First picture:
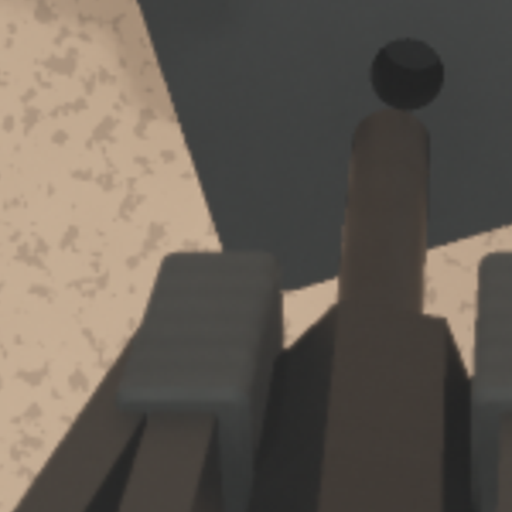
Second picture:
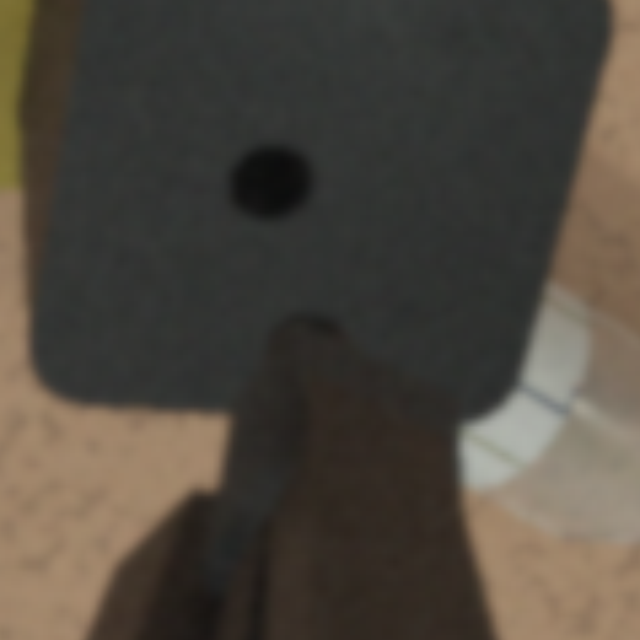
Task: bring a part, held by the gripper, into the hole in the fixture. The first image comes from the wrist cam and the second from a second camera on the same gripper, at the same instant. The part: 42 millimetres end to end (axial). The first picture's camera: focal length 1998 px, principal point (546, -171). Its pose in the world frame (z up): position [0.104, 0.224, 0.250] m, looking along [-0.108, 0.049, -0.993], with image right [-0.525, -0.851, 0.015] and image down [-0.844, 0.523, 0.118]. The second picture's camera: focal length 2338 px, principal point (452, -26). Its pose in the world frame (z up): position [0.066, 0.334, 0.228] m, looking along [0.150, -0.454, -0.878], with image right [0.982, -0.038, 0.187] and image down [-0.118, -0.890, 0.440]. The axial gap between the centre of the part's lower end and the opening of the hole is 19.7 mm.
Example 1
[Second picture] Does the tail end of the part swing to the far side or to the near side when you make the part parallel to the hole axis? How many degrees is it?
Hard to tell from this view: probably between 3° to the far side and 33° to the far side. A closer look or another angle would help.
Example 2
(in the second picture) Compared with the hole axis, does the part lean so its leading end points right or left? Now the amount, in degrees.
Can't tell exactly from this view: somewhere between 9° right and 39° right. A closer look or another angle would help.
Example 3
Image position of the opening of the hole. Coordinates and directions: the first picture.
(407, 74)
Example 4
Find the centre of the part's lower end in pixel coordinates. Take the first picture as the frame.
(391, 142)
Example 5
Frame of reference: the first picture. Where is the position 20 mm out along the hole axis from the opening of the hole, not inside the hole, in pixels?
(391, 143)
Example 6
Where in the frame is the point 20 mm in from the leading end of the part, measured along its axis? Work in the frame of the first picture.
(378, 328)
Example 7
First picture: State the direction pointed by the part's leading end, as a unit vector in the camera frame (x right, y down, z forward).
[-0.03, -0.42, 0.91]
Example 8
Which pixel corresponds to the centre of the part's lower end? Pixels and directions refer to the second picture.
(311, 354)
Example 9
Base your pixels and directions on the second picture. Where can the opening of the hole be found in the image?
(271, 182)
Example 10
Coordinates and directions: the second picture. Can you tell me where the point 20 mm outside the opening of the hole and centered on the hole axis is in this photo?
(311, 357)
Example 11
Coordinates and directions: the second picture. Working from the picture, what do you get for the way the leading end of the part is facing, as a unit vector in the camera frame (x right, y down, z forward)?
[0.09, -0.32, 0.94]
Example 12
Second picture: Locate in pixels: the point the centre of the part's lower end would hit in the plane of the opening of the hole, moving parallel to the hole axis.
(271, 182)
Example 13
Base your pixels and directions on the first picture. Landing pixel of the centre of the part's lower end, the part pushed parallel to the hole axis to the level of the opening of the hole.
(406, 74)
